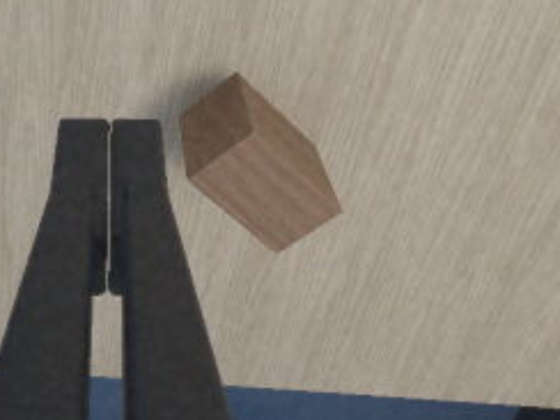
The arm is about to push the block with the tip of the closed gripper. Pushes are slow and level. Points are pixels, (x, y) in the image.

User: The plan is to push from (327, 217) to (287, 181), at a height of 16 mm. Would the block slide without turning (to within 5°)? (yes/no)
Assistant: yes
